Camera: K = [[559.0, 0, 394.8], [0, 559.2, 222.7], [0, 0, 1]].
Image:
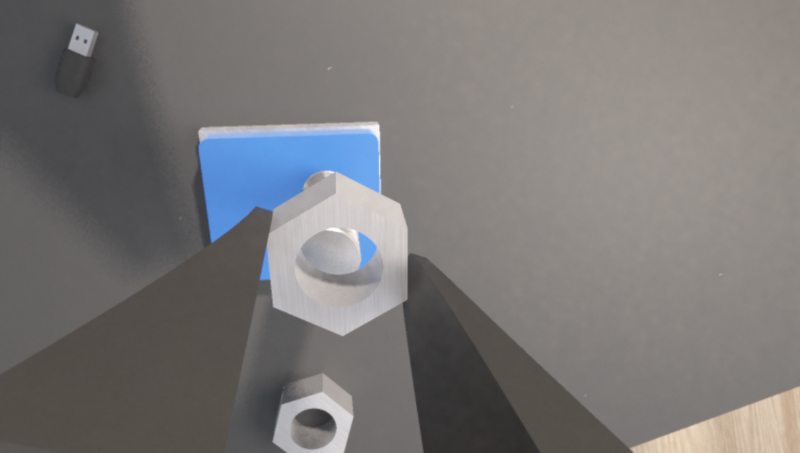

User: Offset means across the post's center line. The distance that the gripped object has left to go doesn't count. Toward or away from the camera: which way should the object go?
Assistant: Away from the camera
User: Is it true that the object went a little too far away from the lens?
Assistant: No
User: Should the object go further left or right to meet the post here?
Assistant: left
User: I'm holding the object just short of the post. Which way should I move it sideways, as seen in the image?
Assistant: Left.
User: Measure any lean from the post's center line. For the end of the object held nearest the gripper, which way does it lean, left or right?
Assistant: left
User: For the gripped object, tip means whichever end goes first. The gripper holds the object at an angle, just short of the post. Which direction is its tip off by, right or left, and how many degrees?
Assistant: Right, 1.6 degrees
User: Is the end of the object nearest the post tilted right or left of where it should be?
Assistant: right
